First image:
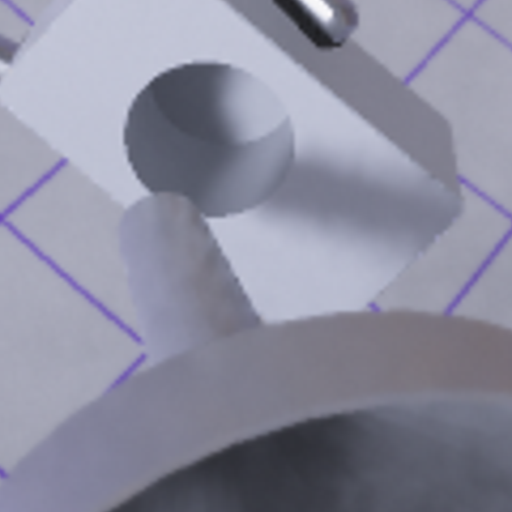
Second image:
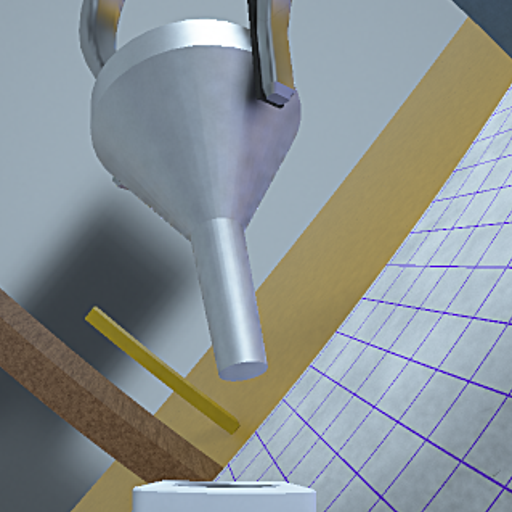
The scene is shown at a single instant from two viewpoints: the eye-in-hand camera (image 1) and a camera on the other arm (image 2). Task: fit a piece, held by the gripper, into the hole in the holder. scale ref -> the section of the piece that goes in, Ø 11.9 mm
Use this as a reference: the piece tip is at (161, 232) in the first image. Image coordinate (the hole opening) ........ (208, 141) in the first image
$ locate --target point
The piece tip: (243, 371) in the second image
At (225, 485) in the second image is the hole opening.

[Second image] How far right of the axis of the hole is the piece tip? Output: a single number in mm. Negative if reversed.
3.2
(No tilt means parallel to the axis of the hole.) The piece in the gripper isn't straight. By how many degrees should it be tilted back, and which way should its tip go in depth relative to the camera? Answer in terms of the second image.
13°, tip away from the camera
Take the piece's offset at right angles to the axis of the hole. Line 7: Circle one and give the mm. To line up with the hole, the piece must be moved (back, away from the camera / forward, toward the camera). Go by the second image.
Back, away from the camera, 1.3 mm
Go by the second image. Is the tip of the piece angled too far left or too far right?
Too far right
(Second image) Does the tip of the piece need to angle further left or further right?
Further left
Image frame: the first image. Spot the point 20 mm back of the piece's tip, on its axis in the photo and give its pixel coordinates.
(198, 326)
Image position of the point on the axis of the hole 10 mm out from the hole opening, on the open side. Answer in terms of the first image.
(201, 175)
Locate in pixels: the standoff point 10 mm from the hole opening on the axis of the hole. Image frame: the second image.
(226, 433)
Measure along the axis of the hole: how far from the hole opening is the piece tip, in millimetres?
21.9 mm
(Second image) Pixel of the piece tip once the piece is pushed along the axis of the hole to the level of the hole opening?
(242, 486)
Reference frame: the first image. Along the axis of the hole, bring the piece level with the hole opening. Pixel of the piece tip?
(182, 151)
